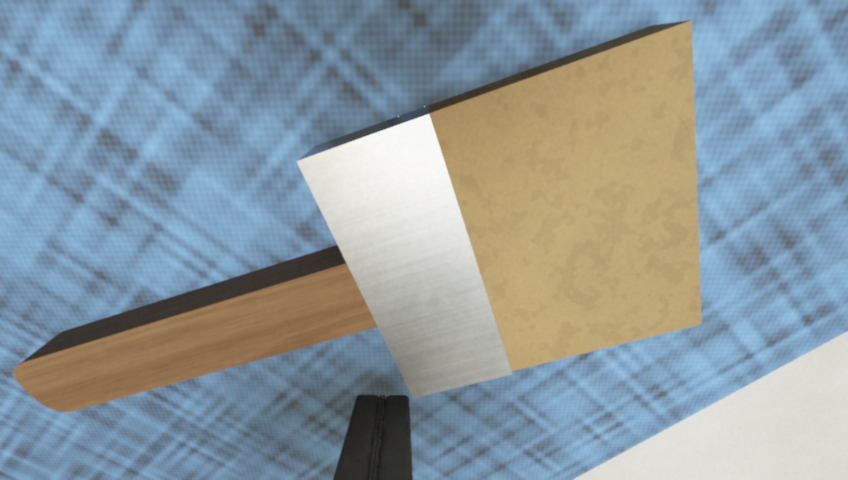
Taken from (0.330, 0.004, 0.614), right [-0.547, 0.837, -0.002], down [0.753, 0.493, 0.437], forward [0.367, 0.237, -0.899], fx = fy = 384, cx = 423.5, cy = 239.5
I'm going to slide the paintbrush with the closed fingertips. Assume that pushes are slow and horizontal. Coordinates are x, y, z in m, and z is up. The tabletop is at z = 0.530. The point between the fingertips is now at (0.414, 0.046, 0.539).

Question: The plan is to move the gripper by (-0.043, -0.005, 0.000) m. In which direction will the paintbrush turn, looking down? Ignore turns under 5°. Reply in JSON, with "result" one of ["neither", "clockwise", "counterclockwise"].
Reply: {"result": "counterclockwise"}
